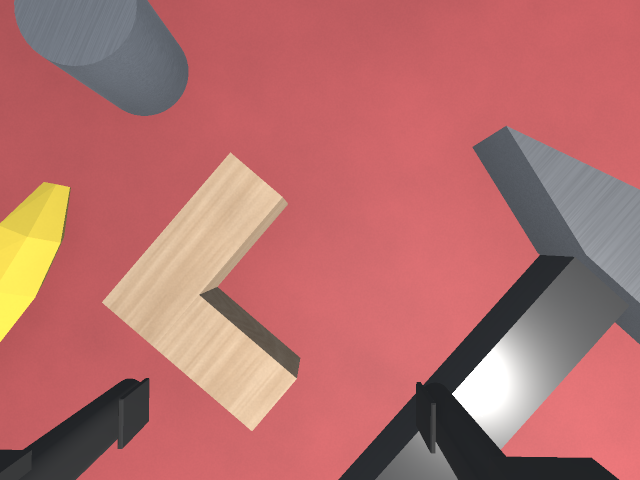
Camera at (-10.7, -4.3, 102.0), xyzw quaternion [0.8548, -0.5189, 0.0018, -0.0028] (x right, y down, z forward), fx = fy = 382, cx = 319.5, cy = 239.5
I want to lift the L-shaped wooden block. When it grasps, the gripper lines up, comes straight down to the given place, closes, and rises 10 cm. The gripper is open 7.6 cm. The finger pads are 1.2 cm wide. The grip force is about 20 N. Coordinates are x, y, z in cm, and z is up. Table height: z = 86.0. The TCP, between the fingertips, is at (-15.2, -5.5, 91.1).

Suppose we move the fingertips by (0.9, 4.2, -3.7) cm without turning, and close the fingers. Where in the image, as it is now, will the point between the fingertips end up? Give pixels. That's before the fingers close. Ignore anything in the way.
(206, 289)

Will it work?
Yes.

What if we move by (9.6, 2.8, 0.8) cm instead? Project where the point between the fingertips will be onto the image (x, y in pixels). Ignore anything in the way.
(352, 43)

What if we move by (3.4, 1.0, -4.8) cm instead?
(310, 268)

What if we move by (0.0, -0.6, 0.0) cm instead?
(302, 411)

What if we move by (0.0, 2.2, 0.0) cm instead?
(215, 366)

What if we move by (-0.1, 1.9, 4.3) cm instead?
(158, 457)
